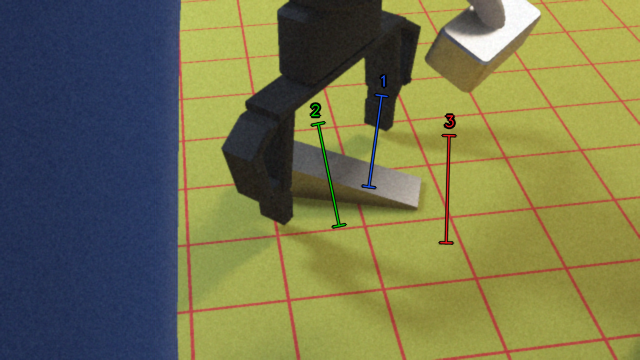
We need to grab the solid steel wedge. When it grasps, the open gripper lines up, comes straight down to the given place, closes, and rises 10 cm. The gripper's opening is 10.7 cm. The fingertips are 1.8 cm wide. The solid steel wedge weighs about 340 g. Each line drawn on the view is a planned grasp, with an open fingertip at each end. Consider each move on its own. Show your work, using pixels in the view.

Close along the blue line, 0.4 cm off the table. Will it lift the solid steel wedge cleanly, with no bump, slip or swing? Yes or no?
Open fingertips: (368, 186) and (381, 95)
Way in: a finger hits the solid steel wedge at (354, 178).
Answer: No

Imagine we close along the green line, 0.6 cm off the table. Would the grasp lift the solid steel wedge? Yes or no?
Open fingertips: (318, 123) and (339, 225)
Way in: clear.
The fingers overlap it by 1.4 cm from their tips.
Width at the pads: 3.2 cm
Once gripped, the pads press on it head-on.
Weight: about 340 g
Center of mass: (320, 174), 0.5 cm horizontally from the middle of where it's gripped
The pads can hold that.
Answer: Yes
